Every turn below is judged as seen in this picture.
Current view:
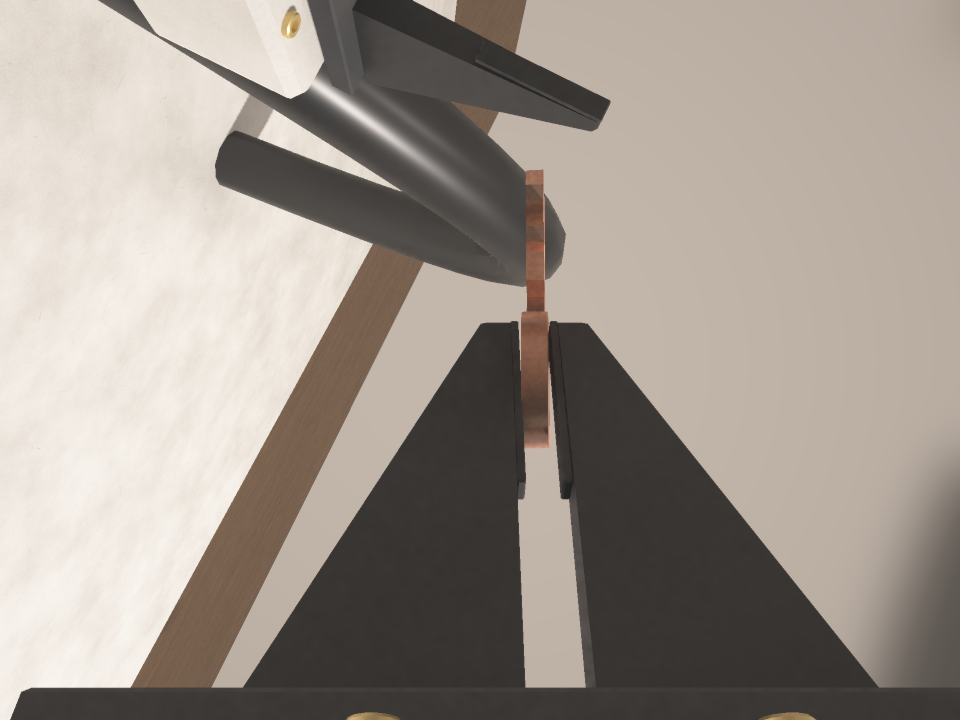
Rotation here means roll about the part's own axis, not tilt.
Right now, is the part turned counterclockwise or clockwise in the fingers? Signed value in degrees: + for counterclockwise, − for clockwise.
+6
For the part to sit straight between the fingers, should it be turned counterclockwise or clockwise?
clockwise
